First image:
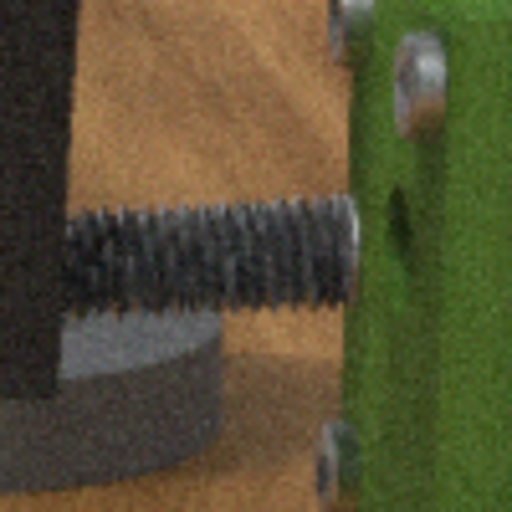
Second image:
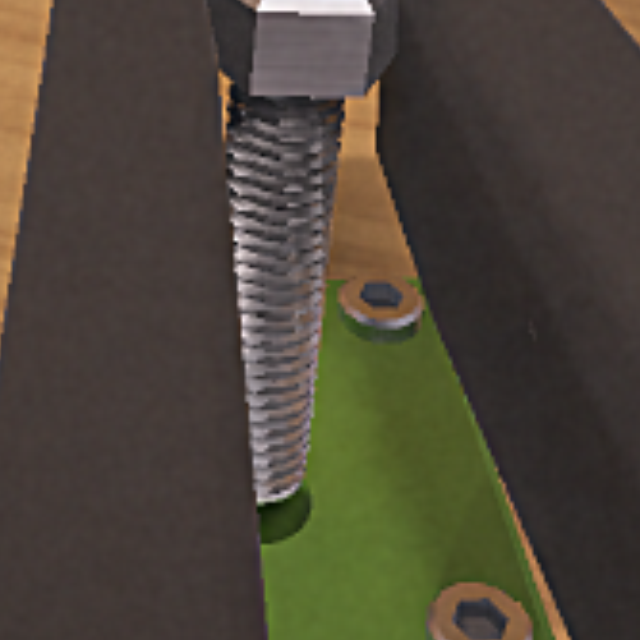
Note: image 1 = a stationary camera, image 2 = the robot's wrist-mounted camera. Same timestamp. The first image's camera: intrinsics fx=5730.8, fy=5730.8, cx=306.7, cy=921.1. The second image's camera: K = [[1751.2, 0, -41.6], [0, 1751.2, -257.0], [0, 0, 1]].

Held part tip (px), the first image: [354, 251]
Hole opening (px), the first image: [398, 251]
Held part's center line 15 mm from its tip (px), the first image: [127, 262]
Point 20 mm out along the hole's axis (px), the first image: [98, 257]
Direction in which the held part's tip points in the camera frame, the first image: [0.99, -0.06, 0.11]
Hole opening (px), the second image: [250, 496]
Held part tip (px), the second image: [251, 466]
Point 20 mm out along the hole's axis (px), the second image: [255, 279]
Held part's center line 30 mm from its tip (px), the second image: [284, 113]
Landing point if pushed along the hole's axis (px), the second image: [250, 496]
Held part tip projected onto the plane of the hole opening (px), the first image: [398, 250]
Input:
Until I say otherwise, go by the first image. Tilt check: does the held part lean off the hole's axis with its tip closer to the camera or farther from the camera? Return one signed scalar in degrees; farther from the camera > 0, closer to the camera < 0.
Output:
-4
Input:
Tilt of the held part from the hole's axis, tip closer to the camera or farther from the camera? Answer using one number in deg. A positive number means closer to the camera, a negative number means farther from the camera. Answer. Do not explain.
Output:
4
